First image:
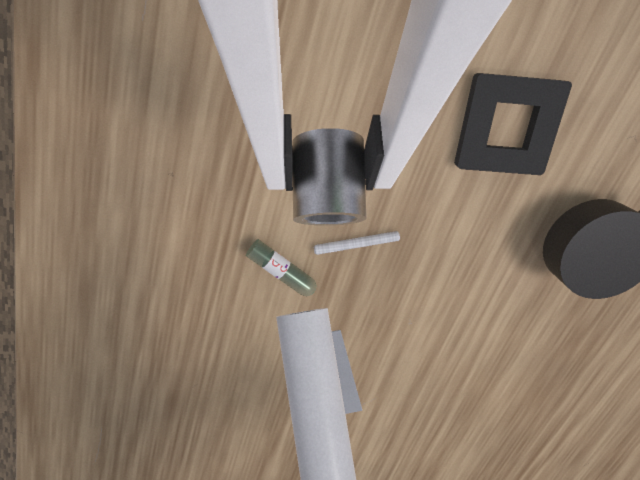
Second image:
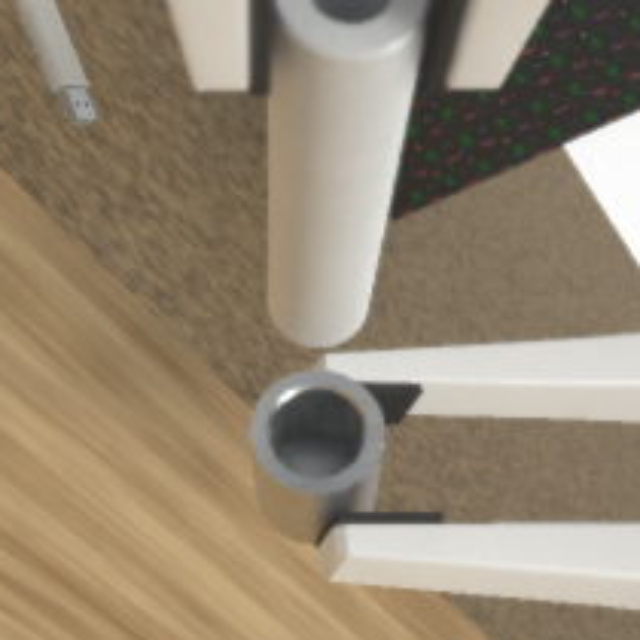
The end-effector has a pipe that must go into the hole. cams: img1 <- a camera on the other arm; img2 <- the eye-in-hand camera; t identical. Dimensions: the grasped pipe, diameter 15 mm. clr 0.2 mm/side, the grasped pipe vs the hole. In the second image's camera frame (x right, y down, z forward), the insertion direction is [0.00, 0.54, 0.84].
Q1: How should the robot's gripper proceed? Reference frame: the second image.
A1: Swing the pipe's tail end 8° to the far side, pivoting on its tip. Shift the pipe 9 mm to the near side. Then slide it straight in.
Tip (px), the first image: [301, 312]
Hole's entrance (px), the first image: [329, 219]
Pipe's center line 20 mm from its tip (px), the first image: [313, 383]
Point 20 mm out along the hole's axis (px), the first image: [331, 286]
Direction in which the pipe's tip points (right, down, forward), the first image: [-0.16, -0.98, 0.13]
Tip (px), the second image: [317, 300]
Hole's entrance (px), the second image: [317, 429]
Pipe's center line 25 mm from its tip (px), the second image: [325, 229]
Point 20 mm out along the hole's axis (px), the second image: [319, 374]
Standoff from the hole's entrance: 27 mm
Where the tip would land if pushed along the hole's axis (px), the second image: [316, 381]
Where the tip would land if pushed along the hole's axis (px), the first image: [300, 219]
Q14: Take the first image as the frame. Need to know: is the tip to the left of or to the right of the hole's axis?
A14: Left
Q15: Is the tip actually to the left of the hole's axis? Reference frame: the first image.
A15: Yes
